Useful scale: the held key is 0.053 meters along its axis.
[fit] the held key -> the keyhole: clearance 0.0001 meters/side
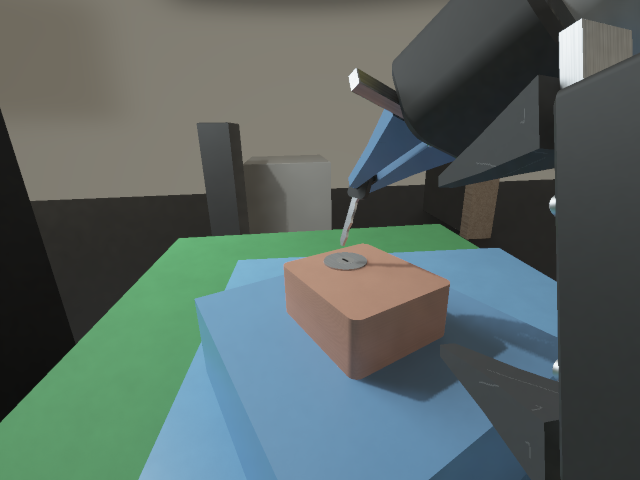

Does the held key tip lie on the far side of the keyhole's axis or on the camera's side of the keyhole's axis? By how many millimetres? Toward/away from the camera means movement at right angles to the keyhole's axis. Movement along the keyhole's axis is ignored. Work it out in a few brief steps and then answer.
Leading end at (342, 245), keyhole at (345, 260)
Gap along the axis ≈ 11.5 mm
Pushed straight in, it lands at (342, 260)
Its miss has a component of 0.8 px towards the camera
Scale that way ≈ 0.56 px/mm
Offset = 0.8 / 0.56 = 1.4 mm
Final answer: 1.4 mm to the camera's side
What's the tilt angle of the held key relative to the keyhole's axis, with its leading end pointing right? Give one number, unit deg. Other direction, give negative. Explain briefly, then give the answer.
Leading end at (342, 245)
30 mm back along its center line: (354, 203)
If it were straight, that would be at (342, 203)
The difference has a component of 12.2 px right
At about 1.5 px/mm, that's 12.2 / 1.5 = 8.1 mm
Its top leans asin(8.1 / 30) = 16° that way, so its leading end points left
Final answer: -16
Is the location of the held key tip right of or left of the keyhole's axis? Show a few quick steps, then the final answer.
Leading end at (342, 245), keyhole at (345, 260)
Gap along the axis ≈ 11.5 mm
Pushed straight in, it lands at (342, 260)
Its miss has a component of 2.7 px left
Scale that way ≈ 1.42 px/mm
Offset = 2.7 / 1.42 = 1.9 mm
Final answer: left
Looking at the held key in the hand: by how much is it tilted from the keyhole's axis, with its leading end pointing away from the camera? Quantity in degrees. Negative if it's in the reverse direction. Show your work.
If it were straight, the held key would be seen about 69° from end-on
It's seen about 82° from end-on
Its top leans 82 - 69 = 13° away from the camera, so its leading end points towards the camera
Final answer: -13
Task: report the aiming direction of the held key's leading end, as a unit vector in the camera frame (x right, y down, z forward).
[-0.27, 0.96, 0.13]
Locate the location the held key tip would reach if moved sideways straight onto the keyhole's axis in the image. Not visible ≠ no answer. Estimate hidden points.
(345, 244)
